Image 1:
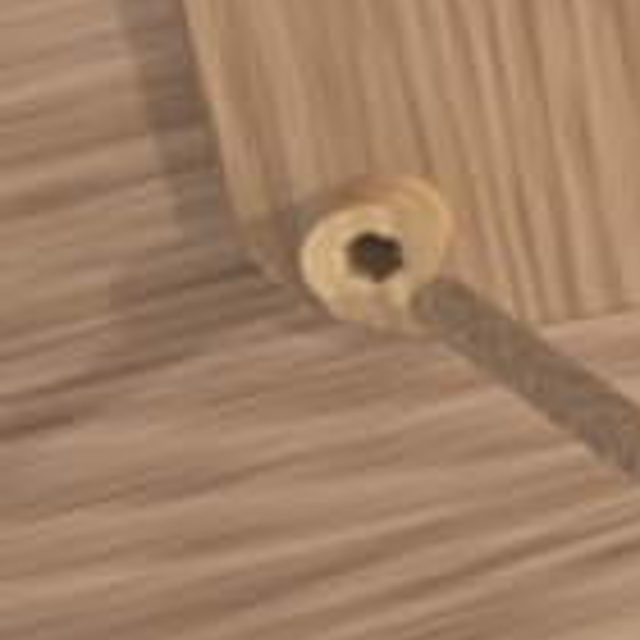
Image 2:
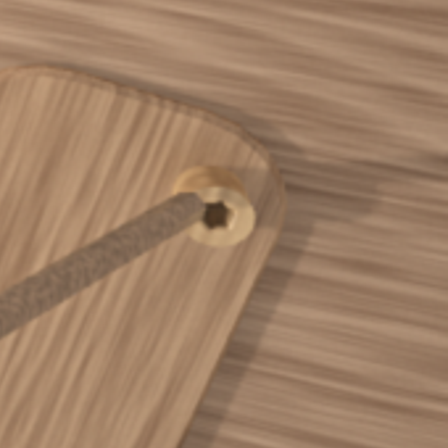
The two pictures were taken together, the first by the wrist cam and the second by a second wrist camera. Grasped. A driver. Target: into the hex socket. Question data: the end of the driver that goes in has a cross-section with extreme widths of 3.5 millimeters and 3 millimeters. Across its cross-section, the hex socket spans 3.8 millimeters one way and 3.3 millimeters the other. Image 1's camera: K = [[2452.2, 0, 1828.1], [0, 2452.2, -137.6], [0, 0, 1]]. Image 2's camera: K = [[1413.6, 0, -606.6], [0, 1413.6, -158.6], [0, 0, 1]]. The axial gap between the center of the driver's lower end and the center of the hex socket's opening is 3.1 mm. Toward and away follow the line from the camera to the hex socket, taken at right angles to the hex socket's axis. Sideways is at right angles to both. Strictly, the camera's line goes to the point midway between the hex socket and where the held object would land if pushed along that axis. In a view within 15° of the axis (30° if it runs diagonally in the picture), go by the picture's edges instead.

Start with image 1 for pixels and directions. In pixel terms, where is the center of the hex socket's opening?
(370, 260)
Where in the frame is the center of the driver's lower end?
(434, 298)
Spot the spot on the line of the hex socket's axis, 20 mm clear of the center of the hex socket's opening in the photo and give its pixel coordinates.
(304, 421)
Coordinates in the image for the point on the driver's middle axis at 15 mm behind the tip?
(543, 376)
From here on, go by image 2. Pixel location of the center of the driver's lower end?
(191, 205)
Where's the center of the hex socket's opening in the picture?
(216, 216)
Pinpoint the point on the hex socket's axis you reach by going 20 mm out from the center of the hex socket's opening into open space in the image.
(251, 314)
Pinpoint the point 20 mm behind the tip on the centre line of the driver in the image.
(110, 251)
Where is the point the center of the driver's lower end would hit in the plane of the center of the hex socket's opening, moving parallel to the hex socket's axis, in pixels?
(187, 191)
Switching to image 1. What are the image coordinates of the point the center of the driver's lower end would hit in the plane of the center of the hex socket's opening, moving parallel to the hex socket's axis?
(442, 275)
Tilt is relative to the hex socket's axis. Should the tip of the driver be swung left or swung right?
It should be swung right.
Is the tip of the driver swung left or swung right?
It's swung left.
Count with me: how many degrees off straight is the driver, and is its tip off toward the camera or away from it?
16 degrees, away from the camera.
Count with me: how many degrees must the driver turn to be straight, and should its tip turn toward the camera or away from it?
16 degrees, toward the camera.
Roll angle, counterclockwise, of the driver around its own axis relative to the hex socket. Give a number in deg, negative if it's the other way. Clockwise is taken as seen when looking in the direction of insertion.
0
